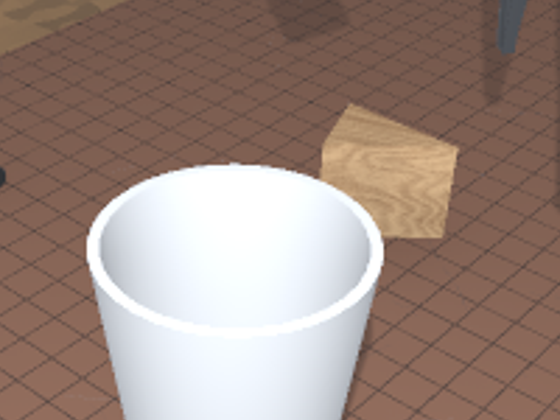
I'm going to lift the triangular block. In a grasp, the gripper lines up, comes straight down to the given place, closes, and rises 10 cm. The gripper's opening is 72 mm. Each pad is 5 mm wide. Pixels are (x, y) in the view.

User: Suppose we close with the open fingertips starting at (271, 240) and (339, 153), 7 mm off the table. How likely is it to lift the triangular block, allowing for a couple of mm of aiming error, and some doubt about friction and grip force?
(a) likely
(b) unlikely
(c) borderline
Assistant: b
